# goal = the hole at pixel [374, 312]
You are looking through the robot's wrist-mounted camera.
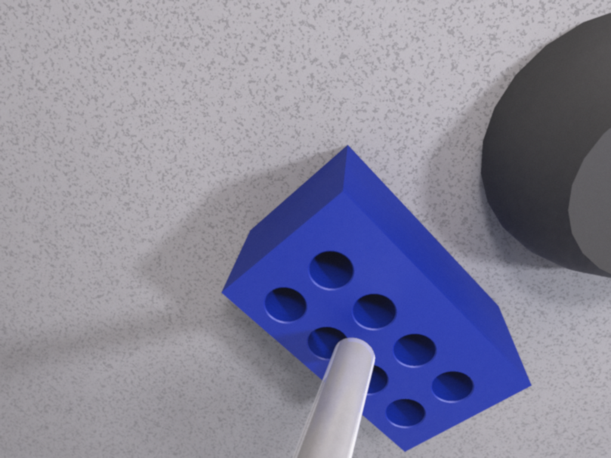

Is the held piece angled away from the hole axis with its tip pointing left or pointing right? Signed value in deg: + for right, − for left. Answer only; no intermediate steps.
+9

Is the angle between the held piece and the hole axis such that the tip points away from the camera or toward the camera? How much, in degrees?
away, 7 degrees

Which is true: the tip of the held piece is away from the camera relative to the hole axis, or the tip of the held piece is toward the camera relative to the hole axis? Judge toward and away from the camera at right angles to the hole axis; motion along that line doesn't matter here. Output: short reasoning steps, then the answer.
Tip at [354, 354], hole at [374, 312]
Gap along the axis ≈ 11.8 mm
Pushed straight in, it lands at [355, 334]
Its miss has a component of 22.2 px away from the camera
Scale that way ≈ 2.09 px/mm
Offset = 22.2 / 2.09 = 10.6 mm
So: away

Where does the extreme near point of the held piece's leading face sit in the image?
[354, 338]

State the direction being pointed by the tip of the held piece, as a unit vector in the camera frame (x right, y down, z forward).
[0.27, -0.33, 0.91]
